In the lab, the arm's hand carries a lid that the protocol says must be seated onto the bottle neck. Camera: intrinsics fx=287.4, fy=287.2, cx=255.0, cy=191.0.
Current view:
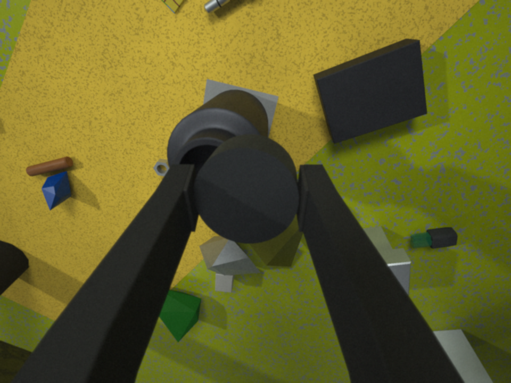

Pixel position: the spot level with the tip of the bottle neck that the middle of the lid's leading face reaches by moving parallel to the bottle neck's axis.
(251, 176)
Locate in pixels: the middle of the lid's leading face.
(251, 178)
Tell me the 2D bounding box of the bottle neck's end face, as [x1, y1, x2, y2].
[173, 139, 245, 206]
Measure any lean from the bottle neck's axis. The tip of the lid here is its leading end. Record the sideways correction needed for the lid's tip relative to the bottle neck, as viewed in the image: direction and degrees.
Left, 3°
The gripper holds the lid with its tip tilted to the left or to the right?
The tip is tilted to the right.
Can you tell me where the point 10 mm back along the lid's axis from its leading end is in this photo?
(248, 188)
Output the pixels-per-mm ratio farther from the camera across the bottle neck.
2.1
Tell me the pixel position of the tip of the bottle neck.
(209, 174)
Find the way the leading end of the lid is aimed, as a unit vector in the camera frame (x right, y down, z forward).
[0.10, -0.42, 0.90]
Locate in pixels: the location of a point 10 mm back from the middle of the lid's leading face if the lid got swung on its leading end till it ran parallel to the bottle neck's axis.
(249, 188)
